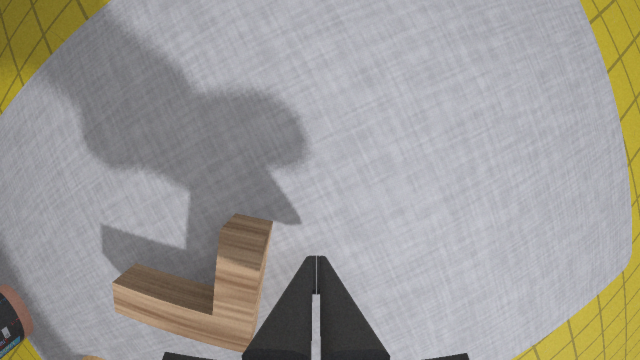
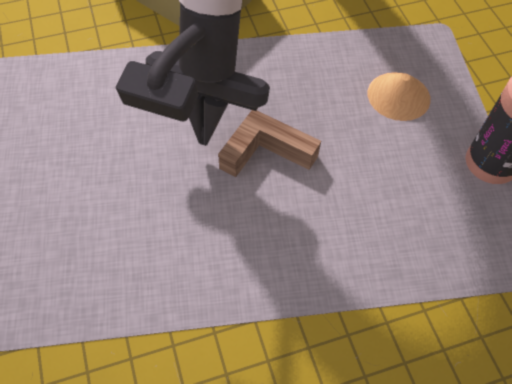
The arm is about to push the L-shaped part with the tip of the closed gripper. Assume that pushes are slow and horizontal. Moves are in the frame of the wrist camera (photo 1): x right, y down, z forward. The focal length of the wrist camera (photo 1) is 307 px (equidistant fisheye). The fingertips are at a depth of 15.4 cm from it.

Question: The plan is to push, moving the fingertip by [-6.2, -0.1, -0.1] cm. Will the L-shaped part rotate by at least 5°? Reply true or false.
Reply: true

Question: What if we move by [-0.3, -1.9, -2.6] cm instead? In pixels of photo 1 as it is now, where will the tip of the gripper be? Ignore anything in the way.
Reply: [307, 229]

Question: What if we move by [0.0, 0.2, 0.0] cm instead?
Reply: [316, 261]
